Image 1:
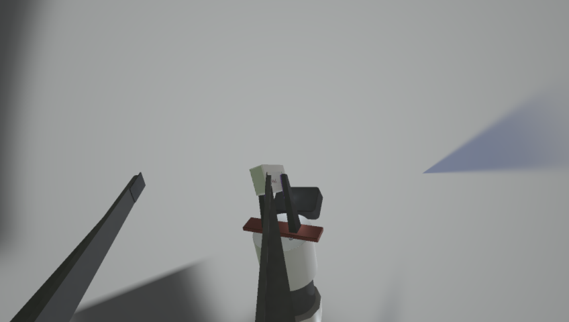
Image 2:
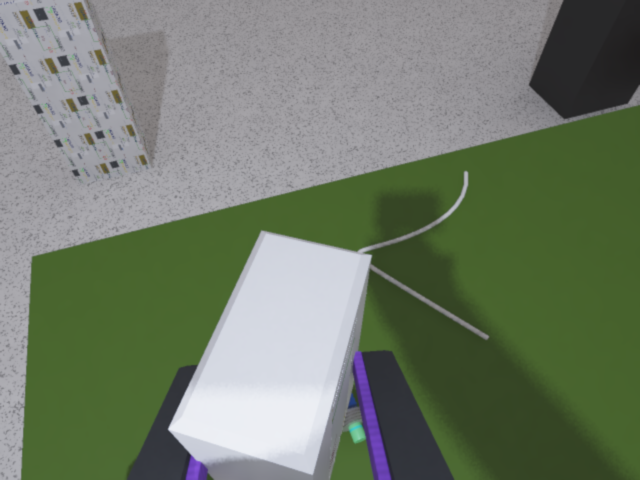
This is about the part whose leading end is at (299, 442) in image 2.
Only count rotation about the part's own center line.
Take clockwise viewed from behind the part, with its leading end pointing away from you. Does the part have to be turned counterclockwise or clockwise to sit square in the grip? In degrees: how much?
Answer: 21° counterclockwise

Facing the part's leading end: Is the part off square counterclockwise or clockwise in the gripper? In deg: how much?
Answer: 21° counterclockwise

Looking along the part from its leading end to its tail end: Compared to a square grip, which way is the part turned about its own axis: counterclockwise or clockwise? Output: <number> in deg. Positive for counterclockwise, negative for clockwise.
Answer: 21

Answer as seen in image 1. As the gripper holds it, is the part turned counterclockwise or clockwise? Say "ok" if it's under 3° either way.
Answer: counterclockwise
